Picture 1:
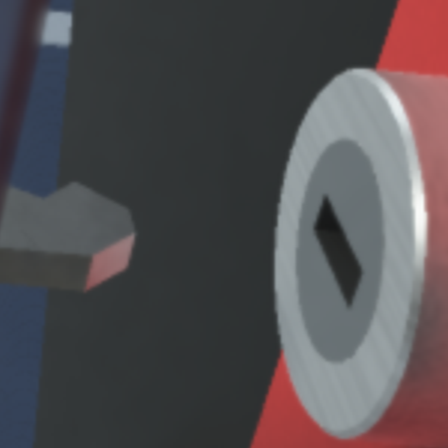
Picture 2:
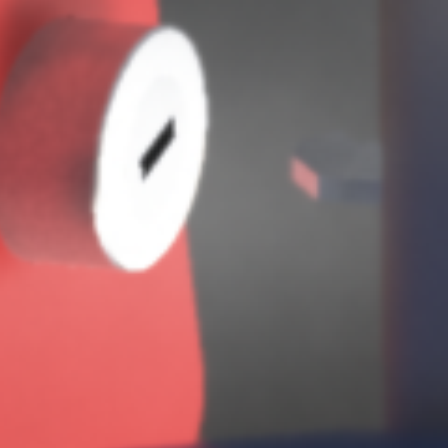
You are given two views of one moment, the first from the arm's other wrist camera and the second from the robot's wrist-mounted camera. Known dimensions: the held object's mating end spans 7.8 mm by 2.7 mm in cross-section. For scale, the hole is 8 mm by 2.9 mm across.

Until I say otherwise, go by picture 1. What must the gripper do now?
Move the held object 0.6 mm up in the image. Then push it straight in.
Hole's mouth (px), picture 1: (337, 249)
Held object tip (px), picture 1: (127, 238)
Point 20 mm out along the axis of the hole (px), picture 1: (15, 217)
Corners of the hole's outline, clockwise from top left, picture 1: (326, 192), (363, 271), (350, 310), (313, 229)
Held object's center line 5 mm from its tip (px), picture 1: (47, 231)
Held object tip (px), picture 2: (296, 160)
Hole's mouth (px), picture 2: (157, 148)
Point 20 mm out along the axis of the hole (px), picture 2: (373, 169)
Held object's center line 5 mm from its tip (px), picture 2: (351, 165)
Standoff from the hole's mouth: 13.0 mm
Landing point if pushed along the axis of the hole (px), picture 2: (155, 146)
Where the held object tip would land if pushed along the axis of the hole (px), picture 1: (337, 259)
